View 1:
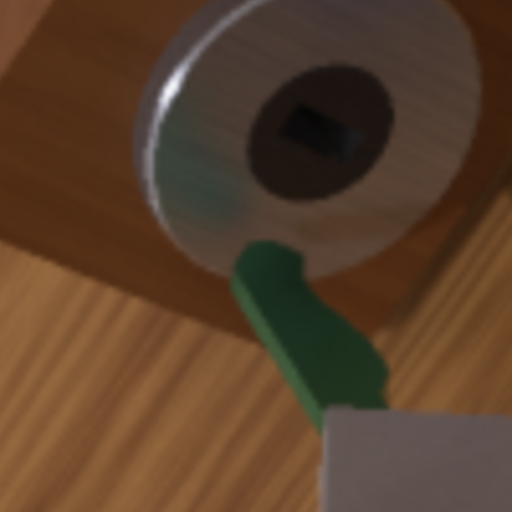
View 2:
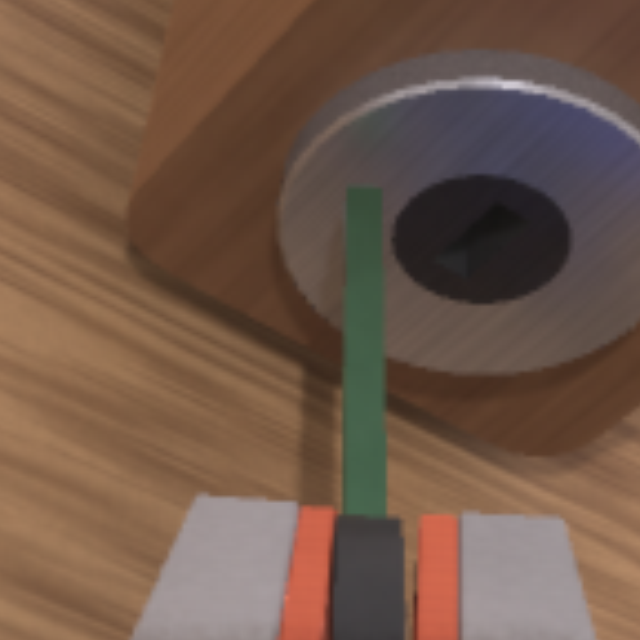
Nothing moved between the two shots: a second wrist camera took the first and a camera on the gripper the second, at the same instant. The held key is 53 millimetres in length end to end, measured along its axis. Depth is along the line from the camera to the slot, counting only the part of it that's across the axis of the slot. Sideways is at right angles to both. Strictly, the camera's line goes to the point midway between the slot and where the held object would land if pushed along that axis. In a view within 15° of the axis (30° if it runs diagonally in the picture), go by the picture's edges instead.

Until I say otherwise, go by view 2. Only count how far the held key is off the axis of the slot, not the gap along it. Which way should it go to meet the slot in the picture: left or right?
Right

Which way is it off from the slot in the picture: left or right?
Left

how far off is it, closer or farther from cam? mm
closer, 6.0 mm

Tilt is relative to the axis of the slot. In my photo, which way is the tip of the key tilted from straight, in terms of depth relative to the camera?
Away from the camera

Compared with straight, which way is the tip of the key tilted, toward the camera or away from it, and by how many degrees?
Away from the camera, 4°

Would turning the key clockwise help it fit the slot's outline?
Yes.

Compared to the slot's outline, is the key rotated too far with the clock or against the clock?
against

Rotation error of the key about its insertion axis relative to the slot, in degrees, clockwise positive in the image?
-35

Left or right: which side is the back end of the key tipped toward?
Right
